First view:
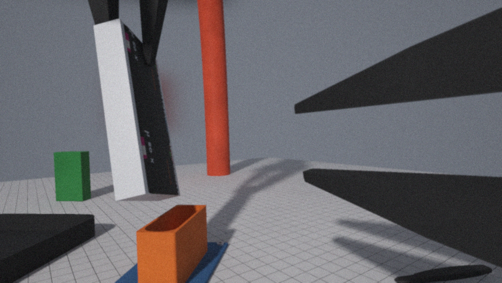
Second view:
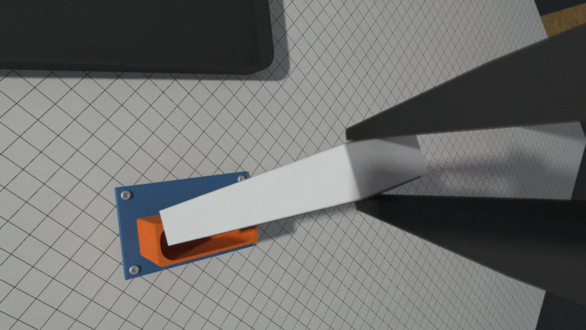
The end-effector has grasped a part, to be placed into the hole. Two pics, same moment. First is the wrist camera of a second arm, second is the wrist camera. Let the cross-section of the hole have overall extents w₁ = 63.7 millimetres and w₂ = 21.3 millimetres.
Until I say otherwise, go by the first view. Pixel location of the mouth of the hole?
(176, 216)
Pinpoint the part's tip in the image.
(152, 197)
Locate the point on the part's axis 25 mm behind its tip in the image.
(147, 162)
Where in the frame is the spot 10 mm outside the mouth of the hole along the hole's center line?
(175, 202)
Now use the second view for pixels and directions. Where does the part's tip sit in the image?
(211, 214)
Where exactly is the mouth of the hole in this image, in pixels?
(211, 234)
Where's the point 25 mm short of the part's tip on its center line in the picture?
(238, 206)
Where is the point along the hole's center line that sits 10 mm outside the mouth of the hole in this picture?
(218, 236)
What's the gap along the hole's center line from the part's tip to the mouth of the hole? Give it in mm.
14 mm
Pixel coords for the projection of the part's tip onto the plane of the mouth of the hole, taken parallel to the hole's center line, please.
(201, 212)
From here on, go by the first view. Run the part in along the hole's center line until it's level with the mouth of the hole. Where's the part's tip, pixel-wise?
(153, 218)
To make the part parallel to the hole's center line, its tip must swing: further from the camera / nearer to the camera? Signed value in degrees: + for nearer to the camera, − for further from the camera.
-17
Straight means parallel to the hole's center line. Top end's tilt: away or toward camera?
away
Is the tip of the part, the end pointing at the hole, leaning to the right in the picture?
Yes
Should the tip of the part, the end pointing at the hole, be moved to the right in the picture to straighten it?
No
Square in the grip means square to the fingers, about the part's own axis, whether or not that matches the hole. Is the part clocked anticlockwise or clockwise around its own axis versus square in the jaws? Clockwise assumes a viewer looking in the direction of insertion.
Clockwise
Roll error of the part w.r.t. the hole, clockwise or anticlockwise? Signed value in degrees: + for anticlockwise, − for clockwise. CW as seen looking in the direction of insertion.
3
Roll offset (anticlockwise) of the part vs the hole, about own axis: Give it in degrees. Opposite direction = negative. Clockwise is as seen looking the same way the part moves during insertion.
3
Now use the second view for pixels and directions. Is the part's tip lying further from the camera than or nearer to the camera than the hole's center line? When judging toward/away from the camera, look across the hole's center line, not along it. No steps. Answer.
Nearer
